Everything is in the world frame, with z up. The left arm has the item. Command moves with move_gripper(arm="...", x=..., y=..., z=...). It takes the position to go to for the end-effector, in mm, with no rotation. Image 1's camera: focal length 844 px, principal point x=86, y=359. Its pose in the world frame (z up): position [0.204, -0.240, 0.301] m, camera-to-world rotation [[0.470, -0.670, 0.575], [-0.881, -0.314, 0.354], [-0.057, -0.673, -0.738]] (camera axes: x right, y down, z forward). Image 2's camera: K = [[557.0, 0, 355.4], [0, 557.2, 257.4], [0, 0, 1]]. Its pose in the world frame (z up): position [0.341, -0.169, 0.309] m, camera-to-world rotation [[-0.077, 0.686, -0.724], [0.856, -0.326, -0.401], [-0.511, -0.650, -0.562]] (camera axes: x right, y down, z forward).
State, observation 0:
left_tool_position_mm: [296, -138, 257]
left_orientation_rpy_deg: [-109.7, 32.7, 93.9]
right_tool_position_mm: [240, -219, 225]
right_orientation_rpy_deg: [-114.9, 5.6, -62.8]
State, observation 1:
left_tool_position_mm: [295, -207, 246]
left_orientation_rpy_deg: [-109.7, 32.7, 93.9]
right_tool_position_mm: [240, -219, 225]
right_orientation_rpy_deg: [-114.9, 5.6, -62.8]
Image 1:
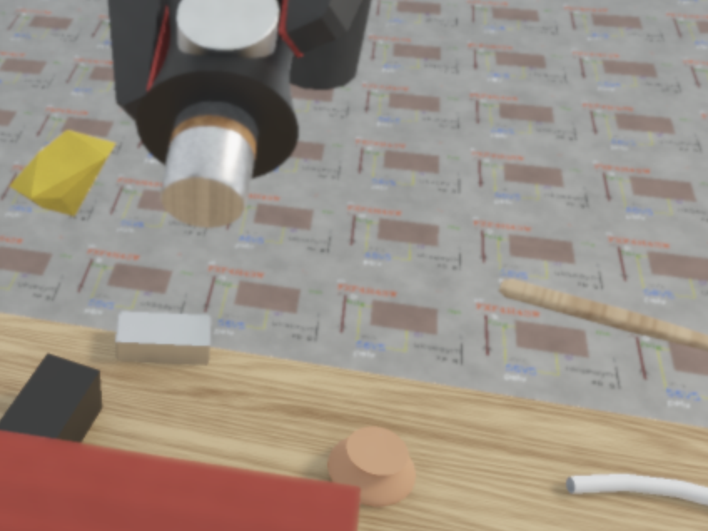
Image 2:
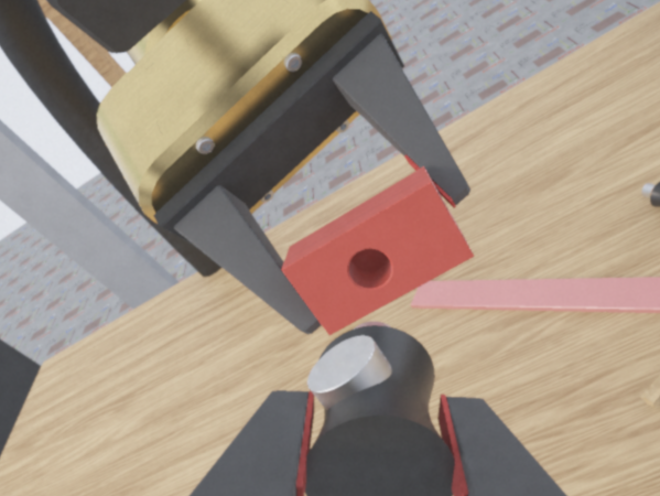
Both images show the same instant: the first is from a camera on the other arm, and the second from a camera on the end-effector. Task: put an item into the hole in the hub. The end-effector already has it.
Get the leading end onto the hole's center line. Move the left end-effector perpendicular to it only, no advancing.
move_gripper(arm="left", x=295, y=-207, z=246)

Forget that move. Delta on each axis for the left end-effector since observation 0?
[-1, -69, -11]

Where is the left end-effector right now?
[295, -207, 246]
